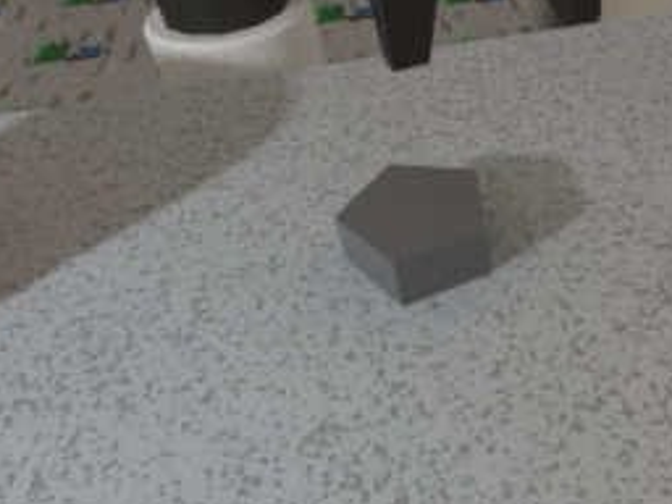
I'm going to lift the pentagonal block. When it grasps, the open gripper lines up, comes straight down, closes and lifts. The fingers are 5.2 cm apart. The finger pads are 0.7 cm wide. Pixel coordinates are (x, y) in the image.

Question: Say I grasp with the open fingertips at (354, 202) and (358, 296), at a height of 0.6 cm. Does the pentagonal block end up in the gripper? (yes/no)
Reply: no
